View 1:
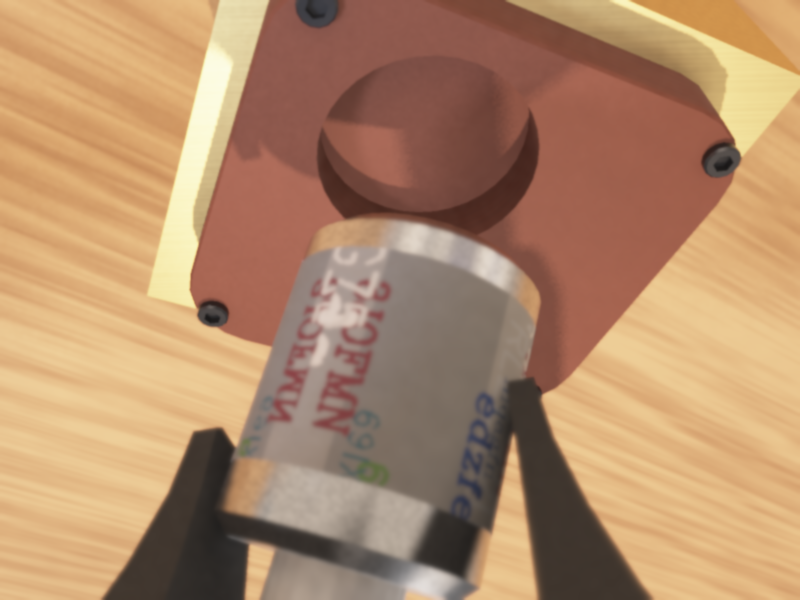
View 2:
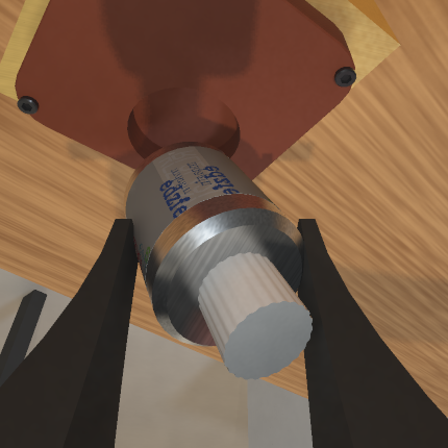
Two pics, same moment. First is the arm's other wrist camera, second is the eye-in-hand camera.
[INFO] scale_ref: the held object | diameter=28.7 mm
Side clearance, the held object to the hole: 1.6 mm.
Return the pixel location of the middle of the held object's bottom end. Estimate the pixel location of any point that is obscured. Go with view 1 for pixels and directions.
(425, 267)
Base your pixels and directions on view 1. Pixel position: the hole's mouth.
(427, 161)
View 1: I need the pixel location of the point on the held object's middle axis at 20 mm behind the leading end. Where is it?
(381, 424)
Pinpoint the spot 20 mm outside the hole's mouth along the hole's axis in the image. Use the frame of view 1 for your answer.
(437, 249)
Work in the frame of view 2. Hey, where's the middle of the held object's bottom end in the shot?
(182, 194)
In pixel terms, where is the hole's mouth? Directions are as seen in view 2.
(184, 134)
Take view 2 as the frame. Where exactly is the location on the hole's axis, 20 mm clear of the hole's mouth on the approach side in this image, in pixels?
(176, 186)
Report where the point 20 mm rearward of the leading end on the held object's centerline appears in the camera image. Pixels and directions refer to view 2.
(208, 238)
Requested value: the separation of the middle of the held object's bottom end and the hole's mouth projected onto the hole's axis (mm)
23
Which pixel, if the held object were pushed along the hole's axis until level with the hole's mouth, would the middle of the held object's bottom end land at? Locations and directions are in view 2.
(189, 134)
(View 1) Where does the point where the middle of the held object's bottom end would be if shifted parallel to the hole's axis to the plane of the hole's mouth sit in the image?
(416, 165)
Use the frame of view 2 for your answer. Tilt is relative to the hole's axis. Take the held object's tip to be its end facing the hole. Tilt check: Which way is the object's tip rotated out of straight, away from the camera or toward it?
The tip is rotated 23° away from the camera.
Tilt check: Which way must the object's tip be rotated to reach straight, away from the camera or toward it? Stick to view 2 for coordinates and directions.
The tip must be rotated 23° toward the camera.
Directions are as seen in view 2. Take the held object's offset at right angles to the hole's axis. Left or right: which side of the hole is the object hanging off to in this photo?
right
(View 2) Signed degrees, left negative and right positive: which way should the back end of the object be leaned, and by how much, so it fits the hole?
-18°
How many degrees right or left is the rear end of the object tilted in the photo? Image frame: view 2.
18° right.
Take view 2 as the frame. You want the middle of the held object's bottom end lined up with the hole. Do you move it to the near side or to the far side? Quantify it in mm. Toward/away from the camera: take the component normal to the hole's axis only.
1 mm to the far side
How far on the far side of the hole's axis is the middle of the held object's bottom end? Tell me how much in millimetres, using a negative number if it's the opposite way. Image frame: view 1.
0
